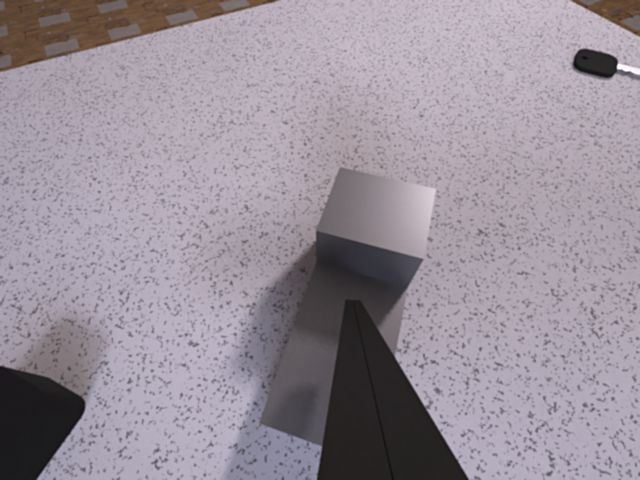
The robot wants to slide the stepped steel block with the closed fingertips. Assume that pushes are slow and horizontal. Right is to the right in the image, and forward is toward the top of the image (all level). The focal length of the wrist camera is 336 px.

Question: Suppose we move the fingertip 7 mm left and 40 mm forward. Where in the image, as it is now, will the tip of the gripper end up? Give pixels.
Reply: (328, 208)

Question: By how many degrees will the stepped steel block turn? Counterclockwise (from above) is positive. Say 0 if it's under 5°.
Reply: -11

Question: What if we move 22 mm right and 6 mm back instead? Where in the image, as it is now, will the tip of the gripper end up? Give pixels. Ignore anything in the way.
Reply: (426, 333)

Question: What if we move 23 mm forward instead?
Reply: (348, 248)

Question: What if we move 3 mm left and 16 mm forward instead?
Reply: (340, 266)

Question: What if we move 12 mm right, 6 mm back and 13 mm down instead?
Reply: (384, 342)

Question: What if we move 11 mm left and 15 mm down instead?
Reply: (316, 327)

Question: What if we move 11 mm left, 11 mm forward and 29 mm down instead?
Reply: (317, 312)
